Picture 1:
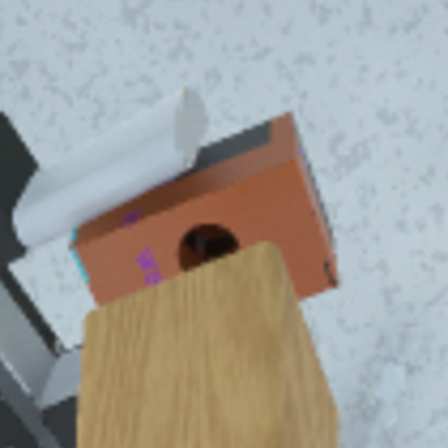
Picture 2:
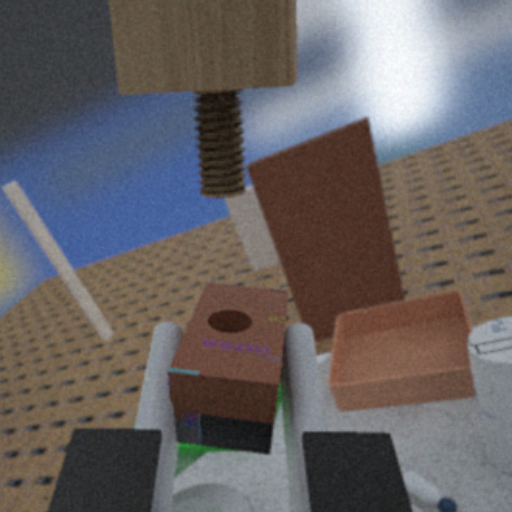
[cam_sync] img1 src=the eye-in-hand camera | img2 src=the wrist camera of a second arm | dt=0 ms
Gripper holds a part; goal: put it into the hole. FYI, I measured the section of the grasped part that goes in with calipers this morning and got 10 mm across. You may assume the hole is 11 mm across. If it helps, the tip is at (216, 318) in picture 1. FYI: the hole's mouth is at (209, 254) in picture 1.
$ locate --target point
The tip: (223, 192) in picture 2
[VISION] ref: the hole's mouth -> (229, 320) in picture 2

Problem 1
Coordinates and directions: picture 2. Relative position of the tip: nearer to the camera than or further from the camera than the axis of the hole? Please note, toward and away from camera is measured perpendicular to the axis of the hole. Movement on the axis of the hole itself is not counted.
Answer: Further
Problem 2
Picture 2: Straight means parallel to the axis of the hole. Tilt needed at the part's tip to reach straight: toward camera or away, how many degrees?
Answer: Away, 3°
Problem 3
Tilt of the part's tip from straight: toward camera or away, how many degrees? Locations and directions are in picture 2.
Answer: Toward, 3°
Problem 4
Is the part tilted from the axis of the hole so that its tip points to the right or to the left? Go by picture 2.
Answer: Right
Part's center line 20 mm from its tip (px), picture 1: (214, 375)
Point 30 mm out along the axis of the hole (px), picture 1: (205, 342)
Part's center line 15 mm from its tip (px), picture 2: (218, 109)
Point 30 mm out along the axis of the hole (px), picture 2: (234, 193)
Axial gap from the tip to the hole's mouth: 29.2 mm
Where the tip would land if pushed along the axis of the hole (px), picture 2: (220, 314)
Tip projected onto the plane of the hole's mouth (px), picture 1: (218, 234)
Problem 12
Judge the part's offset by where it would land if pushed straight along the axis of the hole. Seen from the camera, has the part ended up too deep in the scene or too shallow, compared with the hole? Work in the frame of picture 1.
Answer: Too shallow
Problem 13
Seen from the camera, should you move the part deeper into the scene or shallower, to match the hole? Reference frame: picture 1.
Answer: Deeper
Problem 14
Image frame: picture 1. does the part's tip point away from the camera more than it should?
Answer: yes
